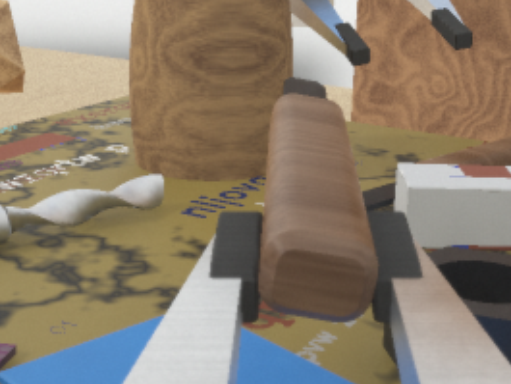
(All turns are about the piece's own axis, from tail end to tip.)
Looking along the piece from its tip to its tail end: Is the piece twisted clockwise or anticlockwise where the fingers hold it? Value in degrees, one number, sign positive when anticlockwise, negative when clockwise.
10

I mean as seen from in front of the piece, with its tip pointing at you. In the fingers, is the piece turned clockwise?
no

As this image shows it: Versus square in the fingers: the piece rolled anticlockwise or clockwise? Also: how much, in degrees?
clockwise, 10 degrees

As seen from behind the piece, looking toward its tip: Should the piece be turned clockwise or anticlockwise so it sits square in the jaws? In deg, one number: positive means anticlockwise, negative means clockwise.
10

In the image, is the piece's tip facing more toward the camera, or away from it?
away
